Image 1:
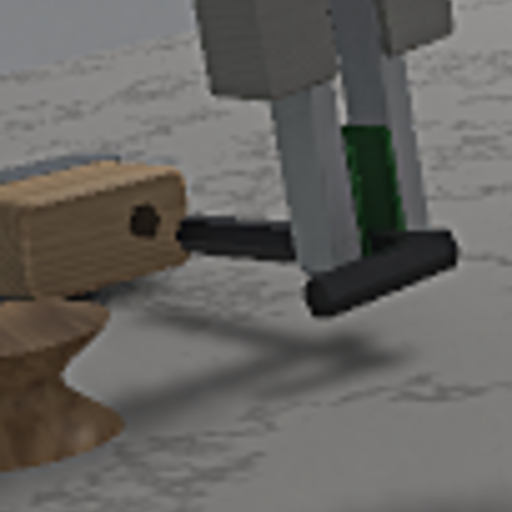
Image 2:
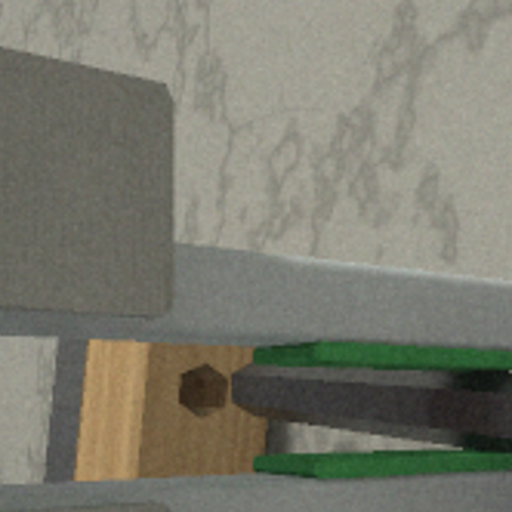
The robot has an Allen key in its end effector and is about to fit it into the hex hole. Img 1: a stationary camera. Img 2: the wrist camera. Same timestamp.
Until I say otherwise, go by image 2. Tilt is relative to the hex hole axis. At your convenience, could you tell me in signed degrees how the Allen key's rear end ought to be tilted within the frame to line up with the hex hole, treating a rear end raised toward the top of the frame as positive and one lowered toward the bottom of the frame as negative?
+2°

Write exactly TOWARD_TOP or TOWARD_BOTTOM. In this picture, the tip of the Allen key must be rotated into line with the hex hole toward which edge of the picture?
TOWARD_BOTTOM

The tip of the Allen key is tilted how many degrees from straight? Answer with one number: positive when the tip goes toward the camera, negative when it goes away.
-2°

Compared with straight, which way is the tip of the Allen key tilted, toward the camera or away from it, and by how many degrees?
Away from the camera, 2°

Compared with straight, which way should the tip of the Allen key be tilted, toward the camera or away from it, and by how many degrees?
Toward the camera, 2°

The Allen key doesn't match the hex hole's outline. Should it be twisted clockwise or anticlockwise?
clockwise

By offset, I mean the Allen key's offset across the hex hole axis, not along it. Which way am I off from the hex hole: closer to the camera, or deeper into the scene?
Deeper into the scene.

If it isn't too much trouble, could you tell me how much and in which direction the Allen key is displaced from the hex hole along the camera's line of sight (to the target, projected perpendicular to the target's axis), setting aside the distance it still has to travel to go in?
1.4 mm away from the camera
